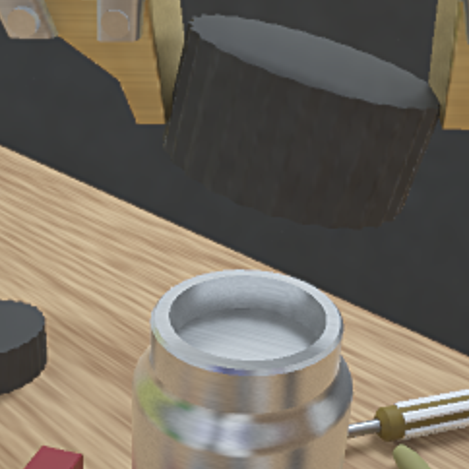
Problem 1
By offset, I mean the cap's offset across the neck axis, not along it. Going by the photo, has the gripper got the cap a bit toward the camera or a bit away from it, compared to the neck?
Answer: A bit toward the camera, 5.3 mm.

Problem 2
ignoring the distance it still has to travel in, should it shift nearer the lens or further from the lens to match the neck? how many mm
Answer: further from the lens, 5.3 mm

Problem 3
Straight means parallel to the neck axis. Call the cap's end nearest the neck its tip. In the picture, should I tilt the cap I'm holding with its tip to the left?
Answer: No

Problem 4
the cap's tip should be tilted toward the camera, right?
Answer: yes

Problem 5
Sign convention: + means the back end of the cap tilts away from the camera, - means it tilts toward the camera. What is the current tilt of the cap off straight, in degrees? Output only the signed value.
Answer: -2

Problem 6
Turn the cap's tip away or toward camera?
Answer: toward

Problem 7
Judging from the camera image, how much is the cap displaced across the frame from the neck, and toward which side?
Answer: 5.5 mm toward the right

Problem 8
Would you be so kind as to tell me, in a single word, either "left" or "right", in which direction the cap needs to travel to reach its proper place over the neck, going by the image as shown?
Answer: left
